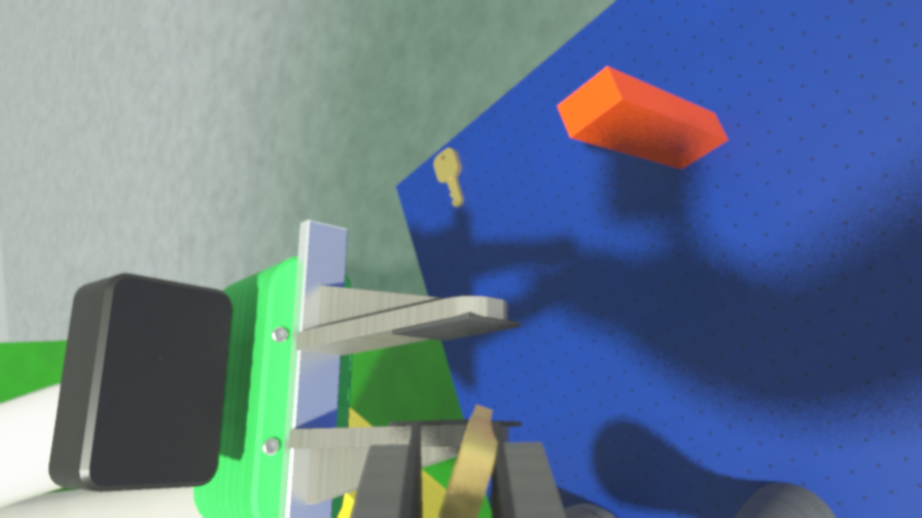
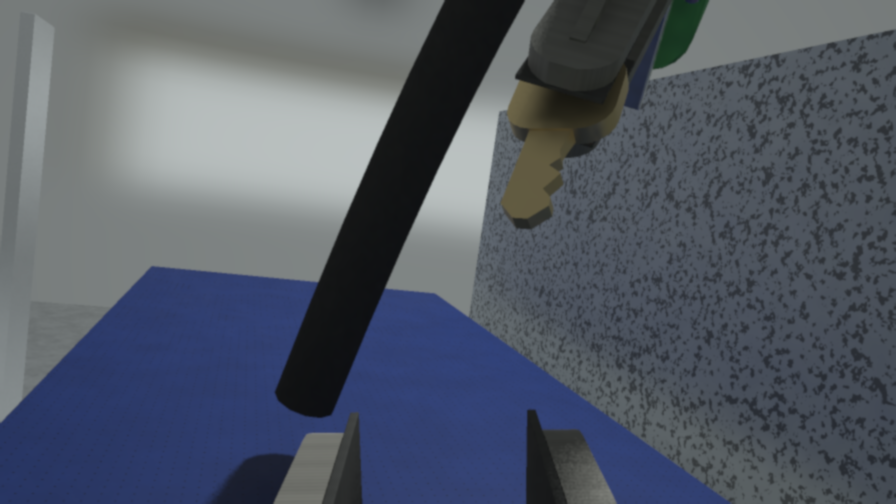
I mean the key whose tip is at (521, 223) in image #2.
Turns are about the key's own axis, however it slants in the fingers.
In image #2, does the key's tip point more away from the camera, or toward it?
toward

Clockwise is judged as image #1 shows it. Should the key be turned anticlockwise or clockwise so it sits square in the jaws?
anticlockwise
